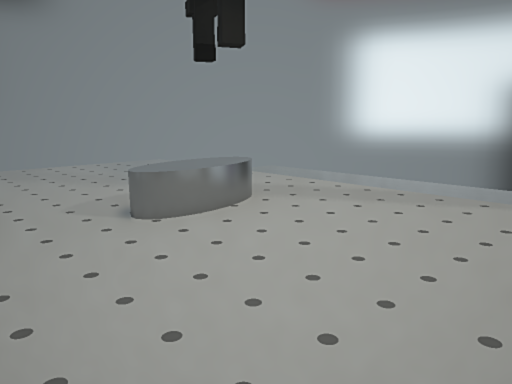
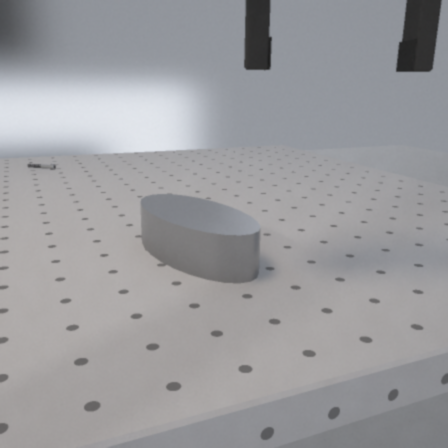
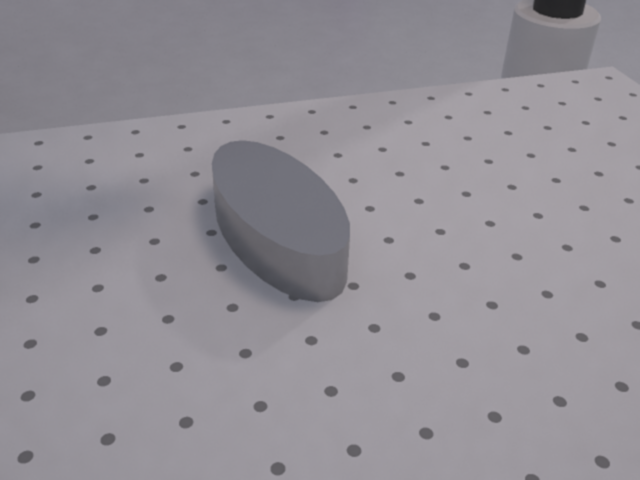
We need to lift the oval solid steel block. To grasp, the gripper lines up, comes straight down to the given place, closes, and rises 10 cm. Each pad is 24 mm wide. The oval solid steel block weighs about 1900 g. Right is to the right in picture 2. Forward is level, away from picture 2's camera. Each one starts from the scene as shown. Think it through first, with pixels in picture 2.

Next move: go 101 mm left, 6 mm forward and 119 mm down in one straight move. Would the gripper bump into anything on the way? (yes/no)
Path of the gripper's tip: (335, 70) to (180, 242)
Height above the table: 141 mm to 22 mm
After 140 mm, a finger hits the oval solid steel block at (255, 220).
Answer: yes

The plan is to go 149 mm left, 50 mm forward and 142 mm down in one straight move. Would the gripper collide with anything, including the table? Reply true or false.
Path of the gripper's tip: (335, 70) to (127, 250)
Height above the table: 141 mm to -1 mm
After 158 mm, a finger hits the oval solid steel block at (228, 217).
Answer: true
